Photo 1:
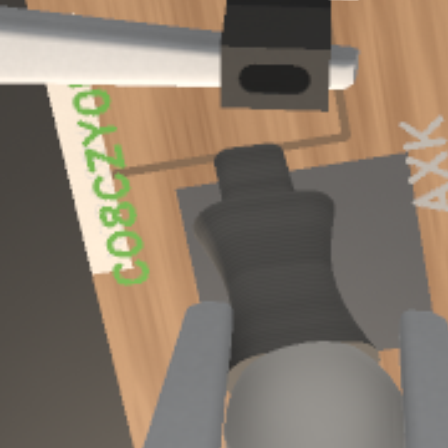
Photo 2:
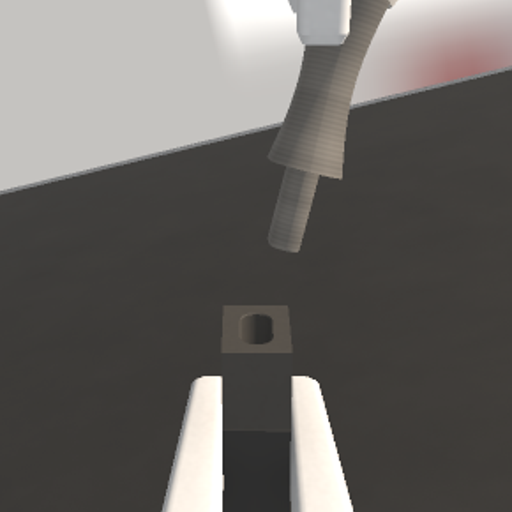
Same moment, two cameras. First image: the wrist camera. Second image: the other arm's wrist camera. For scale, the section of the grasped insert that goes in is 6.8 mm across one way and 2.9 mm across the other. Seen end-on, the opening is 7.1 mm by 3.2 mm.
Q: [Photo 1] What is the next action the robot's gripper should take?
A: Tilt the grasped insert's rear end 15 degrees to the left and 14 degrees toward the viewer, pivoting on its tip. Shift the grasped insert 1.9 mm to the right and 2.7 mm toward the viewer. Then guide it straight in.

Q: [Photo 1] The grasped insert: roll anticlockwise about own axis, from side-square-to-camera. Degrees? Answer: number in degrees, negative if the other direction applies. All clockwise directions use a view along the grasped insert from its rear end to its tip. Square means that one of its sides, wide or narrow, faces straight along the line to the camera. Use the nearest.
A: -11
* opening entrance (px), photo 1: [274, 79]
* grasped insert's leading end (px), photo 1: [248, 155]
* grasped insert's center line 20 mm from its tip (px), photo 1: [291, 325]
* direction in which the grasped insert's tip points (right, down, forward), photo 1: [-0.17, -0.72, 0.68]
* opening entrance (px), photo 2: [256, 328]
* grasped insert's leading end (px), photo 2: [282, 245]
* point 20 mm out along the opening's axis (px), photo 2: [256, 145]
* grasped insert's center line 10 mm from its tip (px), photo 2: [308, 147]
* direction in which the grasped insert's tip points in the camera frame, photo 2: [-0.24, 0.96, 0.17]
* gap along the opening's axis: 10.2 mm
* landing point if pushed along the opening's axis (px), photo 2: [281, 337]
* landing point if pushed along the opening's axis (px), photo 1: [253, 100]

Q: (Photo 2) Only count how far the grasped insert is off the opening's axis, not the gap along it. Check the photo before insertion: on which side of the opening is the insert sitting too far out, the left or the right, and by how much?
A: The right, 2.6 mm

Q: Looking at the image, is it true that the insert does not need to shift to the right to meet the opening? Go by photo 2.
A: Yes
